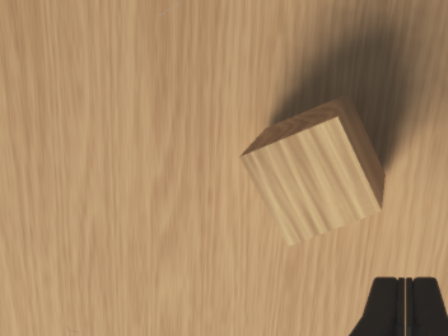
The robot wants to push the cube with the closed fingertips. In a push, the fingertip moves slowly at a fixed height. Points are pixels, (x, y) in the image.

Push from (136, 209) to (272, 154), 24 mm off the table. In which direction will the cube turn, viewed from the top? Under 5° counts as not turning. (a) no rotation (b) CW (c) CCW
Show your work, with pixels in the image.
In the image, it goes mostly right.
The center of mass is at (319, 166). Projected to the push's height, it's at (315, 176).
The push's line passes above the center of mass.
Pushing right, above the center of mass, turns it clockwise.
Answer: b
